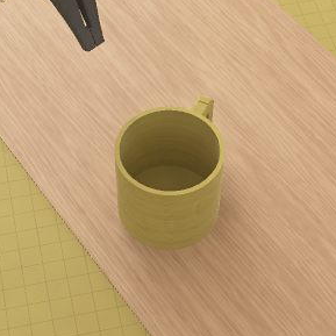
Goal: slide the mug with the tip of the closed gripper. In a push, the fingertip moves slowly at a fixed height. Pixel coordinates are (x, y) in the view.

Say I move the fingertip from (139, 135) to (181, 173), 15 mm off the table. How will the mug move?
It slides, and turns clockwise by about 15° (seen from above).
